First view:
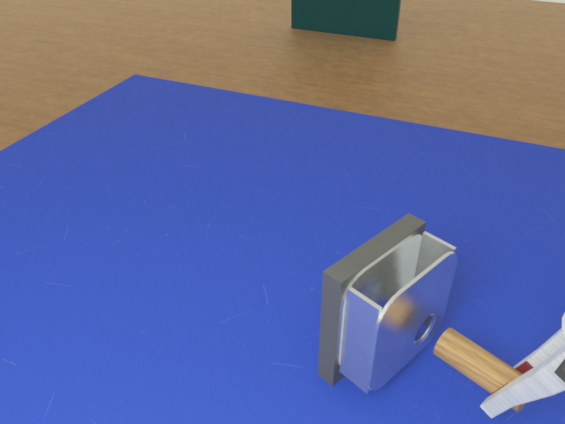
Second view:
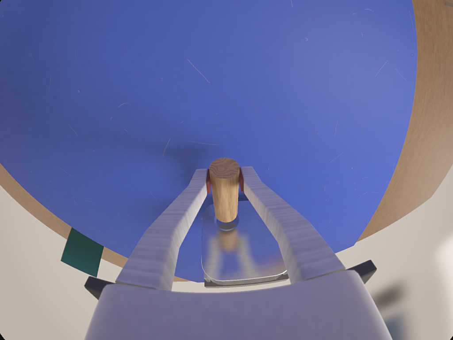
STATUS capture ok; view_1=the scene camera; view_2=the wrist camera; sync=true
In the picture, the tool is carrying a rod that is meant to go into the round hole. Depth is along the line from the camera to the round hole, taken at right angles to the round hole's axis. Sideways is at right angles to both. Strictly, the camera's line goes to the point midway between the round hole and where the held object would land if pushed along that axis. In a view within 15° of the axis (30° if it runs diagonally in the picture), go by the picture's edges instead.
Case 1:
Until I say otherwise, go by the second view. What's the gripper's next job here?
It's lined up and straight, so push it straight in.
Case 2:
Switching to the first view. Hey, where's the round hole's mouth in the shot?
(425, 329)
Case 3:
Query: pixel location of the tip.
(442, 341)
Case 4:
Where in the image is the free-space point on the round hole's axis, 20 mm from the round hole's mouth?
(450, 346)
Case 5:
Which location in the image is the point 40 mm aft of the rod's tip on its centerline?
(497, 377)
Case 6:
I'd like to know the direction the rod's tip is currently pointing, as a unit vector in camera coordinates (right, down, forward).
[-0.68, -0.43, 0.60]
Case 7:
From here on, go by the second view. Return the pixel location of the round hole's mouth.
(226, 219)
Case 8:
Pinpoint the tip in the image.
(226, 212)
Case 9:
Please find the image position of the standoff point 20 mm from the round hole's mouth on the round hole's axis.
(225, 209)
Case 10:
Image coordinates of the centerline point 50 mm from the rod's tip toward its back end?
(224, 176)
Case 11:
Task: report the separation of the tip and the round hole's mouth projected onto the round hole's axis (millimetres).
14 mm
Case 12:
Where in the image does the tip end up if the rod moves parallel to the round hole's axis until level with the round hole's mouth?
(226, 219)
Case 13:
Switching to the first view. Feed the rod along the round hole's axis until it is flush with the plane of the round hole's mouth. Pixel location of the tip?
(425, 329)
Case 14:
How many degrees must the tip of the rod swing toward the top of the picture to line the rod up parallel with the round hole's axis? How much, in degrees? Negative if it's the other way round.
-1
